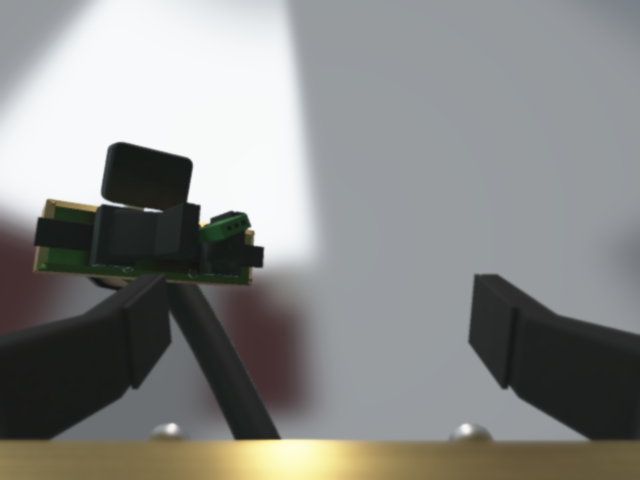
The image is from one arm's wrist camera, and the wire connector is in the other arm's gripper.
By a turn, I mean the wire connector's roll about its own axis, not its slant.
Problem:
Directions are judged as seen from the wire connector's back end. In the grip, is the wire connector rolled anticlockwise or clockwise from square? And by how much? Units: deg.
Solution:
28° clockwise
